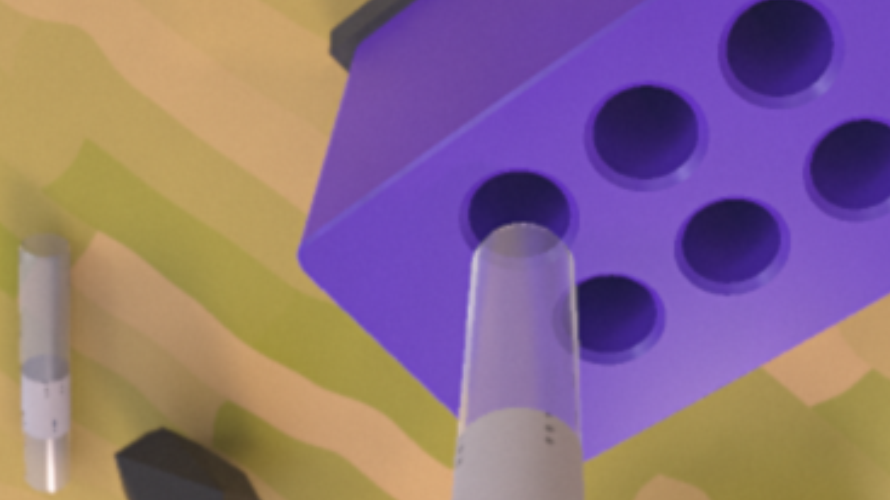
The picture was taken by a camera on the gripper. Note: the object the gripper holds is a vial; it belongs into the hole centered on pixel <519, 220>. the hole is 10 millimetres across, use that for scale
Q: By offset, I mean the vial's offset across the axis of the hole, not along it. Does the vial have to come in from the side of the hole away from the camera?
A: No

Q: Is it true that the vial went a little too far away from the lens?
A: No

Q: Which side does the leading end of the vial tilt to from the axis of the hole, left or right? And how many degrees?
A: 0°

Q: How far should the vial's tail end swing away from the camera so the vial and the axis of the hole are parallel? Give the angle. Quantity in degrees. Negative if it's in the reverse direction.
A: 2

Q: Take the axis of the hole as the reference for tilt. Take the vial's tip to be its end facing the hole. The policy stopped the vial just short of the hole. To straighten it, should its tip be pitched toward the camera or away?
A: Its tip should be pitched toward the camera.

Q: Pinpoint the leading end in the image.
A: (523, 263)

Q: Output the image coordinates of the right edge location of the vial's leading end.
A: (569, 264)

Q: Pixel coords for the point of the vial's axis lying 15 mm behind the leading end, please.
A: (521, 375)

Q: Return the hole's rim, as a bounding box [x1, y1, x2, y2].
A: [467, 175, 570, 263]

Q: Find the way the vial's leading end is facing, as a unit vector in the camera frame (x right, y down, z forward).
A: [0.09, -0.64, 0.76]

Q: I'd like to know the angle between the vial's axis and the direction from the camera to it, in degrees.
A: 32°

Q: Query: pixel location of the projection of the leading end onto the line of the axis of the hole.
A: (517, 331)

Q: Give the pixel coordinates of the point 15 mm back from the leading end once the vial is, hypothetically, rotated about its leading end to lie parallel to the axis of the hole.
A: (521, 380)

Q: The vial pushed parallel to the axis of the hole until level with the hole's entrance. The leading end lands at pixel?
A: (524, 157)
